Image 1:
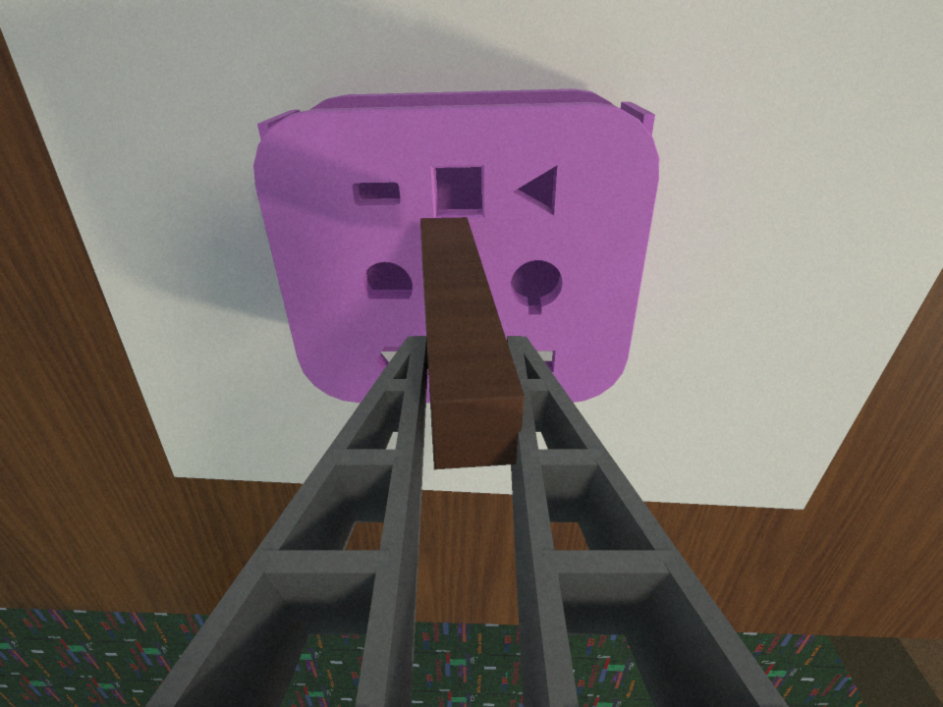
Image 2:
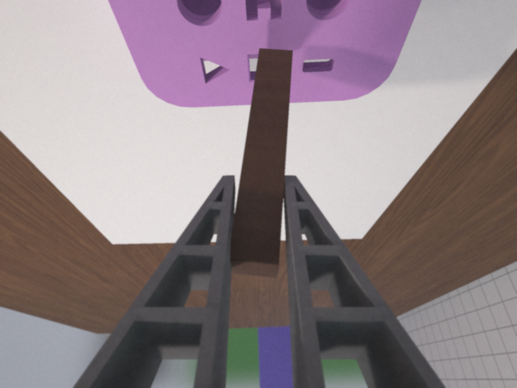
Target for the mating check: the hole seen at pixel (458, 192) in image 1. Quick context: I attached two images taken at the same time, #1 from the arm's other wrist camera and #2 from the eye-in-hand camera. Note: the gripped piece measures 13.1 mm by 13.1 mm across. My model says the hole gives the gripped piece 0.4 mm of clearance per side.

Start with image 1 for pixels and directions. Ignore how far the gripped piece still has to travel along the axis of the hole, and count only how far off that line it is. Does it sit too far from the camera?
Yes.
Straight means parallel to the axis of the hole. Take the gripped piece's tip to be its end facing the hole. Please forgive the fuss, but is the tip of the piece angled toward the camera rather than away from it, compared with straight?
No
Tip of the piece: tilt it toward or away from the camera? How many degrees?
Toward, 2°
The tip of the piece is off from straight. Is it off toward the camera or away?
away
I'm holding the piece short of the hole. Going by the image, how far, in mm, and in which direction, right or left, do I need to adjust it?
1.3 mm, right
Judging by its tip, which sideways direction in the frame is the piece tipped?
Left
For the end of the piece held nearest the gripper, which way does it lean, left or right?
right
